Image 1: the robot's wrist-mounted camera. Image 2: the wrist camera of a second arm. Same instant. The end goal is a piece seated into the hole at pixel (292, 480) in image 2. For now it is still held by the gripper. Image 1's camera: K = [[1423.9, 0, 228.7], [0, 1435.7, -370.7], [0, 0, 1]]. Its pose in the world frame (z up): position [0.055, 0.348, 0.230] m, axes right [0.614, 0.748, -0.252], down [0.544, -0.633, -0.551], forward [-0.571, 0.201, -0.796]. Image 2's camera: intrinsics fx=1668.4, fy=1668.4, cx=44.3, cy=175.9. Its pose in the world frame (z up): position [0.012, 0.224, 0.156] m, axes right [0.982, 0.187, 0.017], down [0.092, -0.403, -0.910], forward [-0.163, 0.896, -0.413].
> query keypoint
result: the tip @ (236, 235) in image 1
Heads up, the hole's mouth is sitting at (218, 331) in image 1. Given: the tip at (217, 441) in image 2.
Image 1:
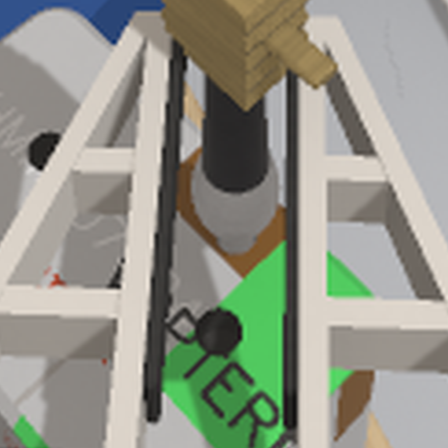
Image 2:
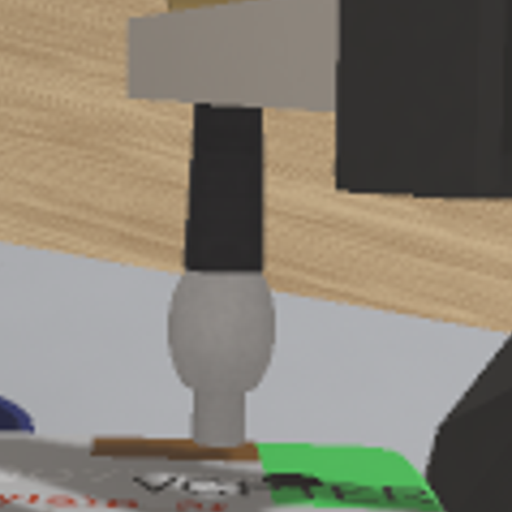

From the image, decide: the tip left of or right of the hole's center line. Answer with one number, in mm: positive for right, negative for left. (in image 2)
-5.9
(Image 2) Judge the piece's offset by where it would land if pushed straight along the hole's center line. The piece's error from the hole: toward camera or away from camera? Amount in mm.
Away from camera, 7.2 mm.
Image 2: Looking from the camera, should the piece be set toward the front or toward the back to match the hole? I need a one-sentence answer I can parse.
It should be set toward the front.
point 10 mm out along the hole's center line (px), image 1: (217, 282)
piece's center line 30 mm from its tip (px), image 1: (234, 65)
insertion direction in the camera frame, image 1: [0.01, 0.77, 0.64]
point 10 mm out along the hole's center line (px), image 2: (297, 350)
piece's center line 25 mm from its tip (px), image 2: (227, 132)
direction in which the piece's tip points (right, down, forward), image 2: [-0.03, 1.00, 0.06]
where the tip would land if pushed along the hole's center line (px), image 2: (217, 454)
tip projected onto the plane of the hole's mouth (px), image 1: (236, 240)
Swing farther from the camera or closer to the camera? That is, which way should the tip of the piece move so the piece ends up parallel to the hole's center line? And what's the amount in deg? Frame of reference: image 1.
0°
